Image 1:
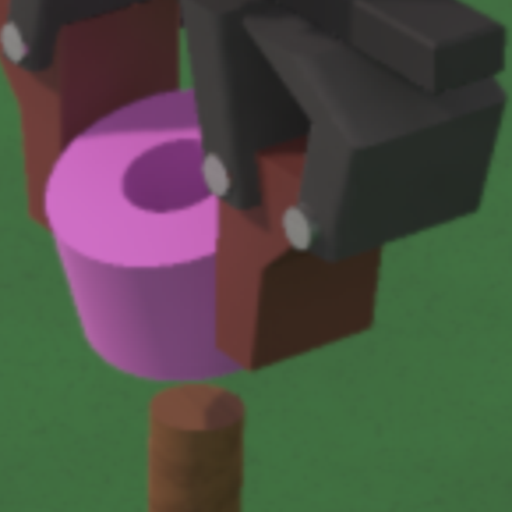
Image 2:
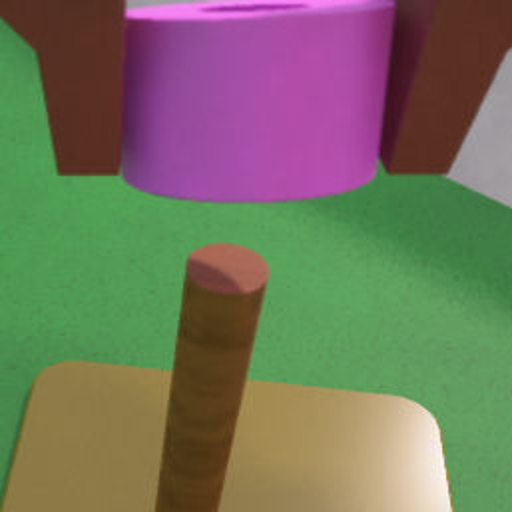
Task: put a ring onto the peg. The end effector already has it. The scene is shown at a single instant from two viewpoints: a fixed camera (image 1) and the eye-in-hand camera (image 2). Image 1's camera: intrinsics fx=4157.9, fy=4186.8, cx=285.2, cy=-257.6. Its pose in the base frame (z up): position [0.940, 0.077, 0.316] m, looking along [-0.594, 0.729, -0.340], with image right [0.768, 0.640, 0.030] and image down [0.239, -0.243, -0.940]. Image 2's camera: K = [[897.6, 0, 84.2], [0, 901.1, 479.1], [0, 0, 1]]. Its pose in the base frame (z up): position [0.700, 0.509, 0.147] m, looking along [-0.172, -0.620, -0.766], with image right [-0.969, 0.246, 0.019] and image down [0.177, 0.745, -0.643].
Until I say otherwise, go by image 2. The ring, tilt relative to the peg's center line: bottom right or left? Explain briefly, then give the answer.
Bottom at (245, 173)
10 mm back along its center line: (249, 85)
If it were straight, that would be at (259, 94)
The difference has a component of 10.9 px left
At about 8.61 px/mm, that's 10.9 / 8.61 = 1.3 mm
Its back end leans asin(1.3 / 10) = 7° that way, so its bottom points right
Answer: Right

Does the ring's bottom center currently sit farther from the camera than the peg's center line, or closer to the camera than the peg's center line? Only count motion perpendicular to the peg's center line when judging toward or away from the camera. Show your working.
Image 2: bottom at (245, 173), peg at (227, 268)
Image 1: bottom at (208, 290), peg at (197, 407)
Let g be the gap along the axis, d the offset away from image 2's camera, and s the offset to the right in image 2
s ≈ 0.3 mm
In image 2 it looks 11.6 mm out along the axis: 0.81 g + 0.59 d = 11.6
In image 1 it looks 1.0 mm across the axis (right is positive): -0.92 d - 0.4 s = 1.0
Solving: g = 15.2 mm, d = -1.2 mm
Answer: Closer

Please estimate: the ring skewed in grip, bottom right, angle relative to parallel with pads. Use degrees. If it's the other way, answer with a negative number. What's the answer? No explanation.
2

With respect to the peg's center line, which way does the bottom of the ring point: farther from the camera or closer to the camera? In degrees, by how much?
Closer, 18°
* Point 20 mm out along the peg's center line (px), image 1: (201, 256)
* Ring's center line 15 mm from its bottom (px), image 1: (180, 195)
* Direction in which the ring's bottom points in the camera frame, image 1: [0.21, 0.81, 0.55]
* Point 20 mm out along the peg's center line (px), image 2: (250, 131)
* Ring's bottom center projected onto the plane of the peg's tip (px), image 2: (228, 273)
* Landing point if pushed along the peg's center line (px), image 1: (205, 404)

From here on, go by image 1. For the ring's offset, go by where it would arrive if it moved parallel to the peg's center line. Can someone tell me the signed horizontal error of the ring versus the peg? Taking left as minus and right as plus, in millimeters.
+1.0 mm

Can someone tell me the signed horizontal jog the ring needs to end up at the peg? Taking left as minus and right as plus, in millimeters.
-1.0 mm
